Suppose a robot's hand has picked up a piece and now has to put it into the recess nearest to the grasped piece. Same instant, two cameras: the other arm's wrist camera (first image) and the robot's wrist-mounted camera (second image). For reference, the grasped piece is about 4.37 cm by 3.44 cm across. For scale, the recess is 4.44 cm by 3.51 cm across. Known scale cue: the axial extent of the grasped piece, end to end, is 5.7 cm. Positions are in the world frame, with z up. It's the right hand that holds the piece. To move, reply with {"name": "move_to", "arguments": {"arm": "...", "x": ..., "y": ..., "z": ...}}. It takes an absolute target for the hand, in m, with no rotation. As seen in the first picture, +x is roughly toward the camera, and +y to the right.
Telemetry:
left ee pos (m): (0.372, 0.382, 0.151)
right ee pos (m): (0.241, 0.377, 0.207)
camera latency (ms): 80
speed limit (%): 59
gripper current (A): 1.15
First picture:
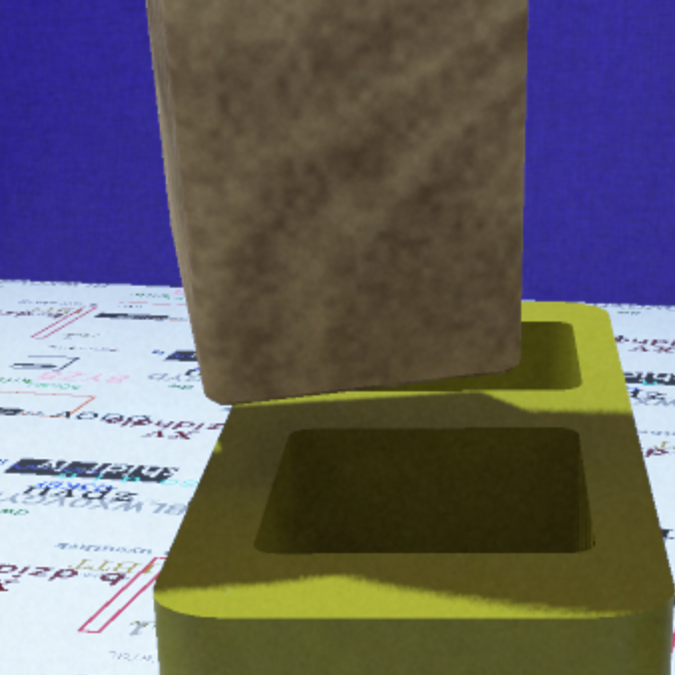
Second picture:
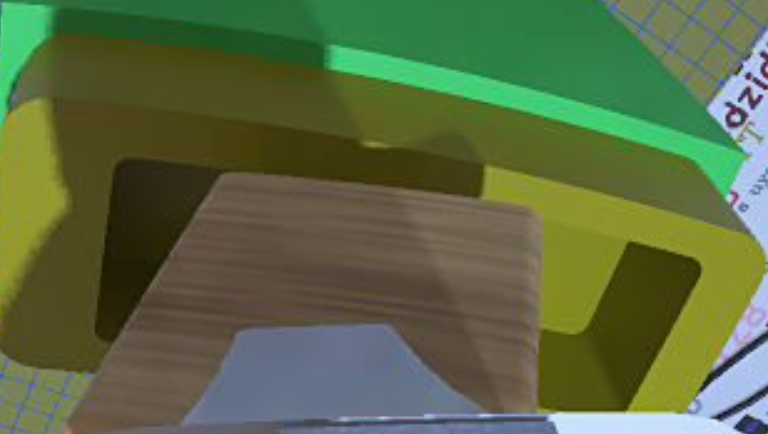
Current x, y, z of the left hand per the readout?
(0.372, 0.382, 0.151)

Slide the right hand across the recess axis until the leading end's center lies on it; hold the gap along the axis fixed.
{"name": "move_to", "arguments": {"arm": "right", "x": 0.257, "y": 0.387, "z": 0.207}}
